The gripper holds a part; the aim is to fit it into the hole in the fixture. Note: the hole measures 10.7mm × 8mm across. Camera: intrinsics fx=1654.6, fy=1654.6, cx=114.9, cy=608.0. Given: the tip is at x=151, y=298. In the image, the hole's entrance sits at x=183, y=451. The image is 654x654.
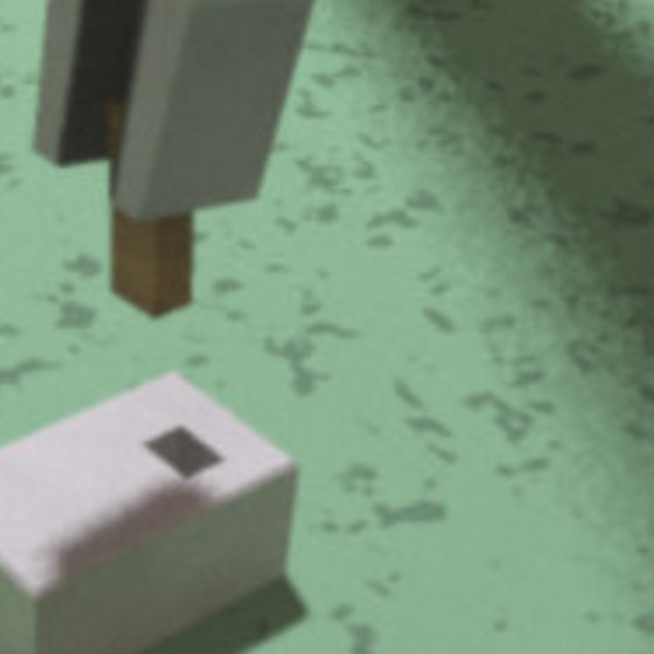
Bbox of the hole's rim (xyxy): [140, 424, 226, 479]
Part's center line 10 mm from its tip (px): x=151, y=231
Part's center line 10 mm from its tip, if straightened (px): x=154, y=233

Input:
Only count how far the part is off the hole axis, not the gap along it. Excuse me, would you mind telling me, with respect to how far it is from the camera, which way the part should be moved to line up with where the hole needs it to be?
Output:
Farther from the camera

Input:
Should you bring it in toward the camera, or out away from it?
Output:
Out away from it

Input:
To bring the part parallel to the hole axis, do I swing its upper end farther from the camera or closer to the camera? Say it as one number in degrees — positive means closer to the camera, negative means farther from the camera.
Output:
2.4
